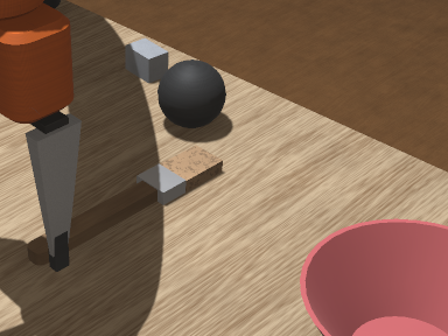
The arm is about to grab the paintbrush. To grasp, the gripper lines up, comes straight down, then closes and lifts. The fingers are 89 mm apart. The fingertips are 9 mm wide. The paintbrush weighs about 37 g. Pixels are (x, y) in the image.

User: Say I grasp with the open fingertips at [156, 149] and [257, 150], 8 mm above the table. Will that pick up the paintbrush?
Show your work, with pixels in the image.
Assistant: Way in: clear.
The fingers overlap it by 4 mm from their tips.
They only catch its edge, so the first finger pushes it aside.
Answer: No
